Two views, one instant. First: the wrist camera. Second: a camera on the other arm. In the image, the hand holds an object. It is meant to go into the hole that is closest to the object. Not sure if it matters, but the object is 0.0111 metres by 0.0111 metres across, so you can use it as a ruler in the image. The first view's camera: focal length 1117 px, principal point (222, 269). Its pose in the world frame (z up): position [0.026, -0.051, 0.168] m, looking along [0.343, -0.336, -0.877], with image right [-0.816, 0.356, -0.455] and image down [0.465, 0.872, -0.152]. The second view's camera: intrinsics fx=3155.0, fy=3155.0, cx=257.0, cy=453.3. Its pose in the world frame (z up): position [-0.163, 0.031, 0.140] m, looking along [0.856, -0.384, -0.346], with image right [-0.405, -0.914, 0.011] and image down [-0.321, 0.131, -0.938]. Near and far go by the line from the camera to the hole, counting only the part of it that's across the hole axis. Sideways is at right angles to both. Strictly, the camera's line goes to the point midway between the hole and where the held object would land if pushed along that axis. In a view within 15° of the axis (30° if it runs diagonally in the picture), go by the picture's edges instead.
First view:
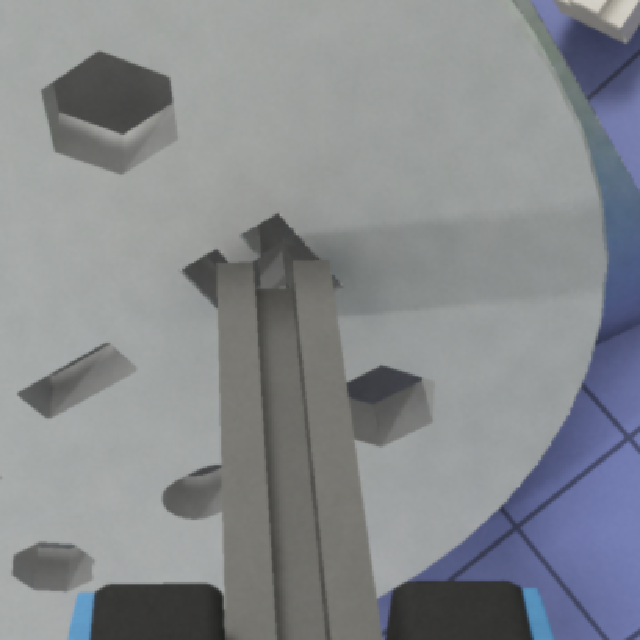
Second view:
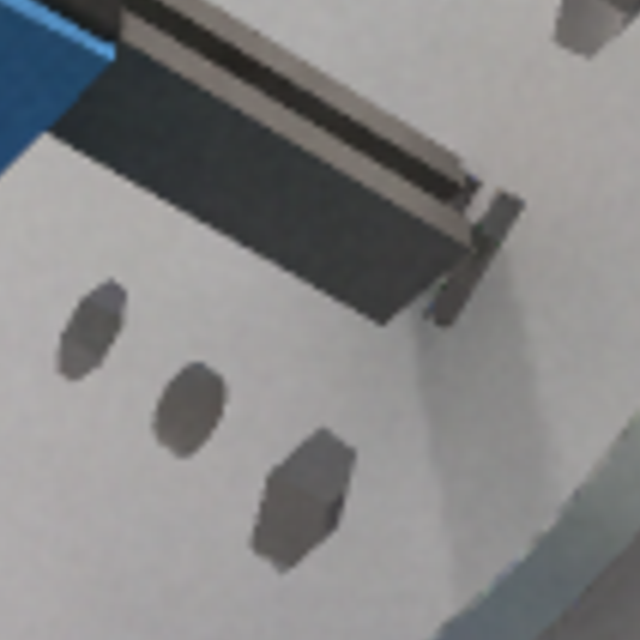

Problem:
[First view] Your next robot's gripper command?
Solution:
Roll the object 34° counterclockwise, as seen from its back end. Shift the object 1 mm left and 1 mm to the near side. Then slide it straight in.
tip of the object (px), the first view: (272, 302)
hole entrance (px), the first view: (262, 278)
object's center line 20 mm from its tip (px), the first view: (284, 457)
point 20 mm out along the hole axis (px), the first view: (278, 424)
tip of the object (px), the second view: (422, 242)
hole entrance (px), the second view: (453, 247)
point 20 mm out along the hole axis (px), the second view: (273, 138)
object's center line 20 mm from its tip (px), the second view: (236, 131)
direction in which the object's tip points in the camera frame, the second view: [0.77, 0.41, 0.48]
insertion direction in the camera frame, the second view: [0.76, 0.40, 0.51]
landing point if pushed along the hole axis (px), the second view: (449, 258)
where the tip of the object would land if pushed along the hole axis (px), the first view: (270, 282)
